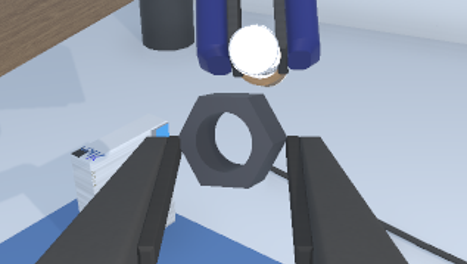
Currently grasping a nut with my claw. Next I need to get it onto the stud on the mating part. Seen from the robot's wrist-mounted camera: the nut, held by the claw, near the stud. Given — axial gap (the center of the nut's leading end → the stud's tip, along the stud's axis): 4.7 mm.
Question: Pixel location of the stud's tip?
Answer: [253, 49]

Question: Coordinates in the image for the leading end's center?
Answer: [241, 135]

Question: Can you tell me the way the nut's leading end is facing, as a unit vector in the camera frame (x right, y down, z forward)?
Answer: [0.34, -0.13, 0.93]

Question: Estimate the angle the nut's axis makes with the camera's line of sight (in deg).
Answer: 23

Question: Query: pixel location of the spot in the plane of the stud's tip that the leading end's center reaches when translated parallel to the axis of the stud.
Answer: [242, 134]

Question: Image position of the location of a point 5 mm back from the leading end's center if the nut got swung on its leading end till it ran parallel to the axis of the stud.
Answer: [239, 137]

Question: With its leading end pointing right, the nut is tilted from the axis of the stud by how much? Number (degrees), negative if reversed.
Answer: 18

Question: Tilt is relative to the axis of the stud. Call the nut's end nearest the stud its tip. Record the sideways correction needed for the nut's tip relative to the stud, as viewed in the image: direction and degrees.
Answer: Left, 18°

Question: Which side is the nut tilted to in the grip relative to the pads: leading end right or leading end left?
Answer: Right

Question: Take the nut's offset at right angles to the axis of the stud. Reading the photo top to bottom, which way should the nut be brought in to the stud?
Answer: Toward the top

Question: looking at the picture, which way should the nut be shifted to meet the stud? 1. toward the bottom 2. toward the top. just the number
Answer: 2

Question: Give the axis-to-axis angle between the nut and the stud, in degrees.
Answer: 18
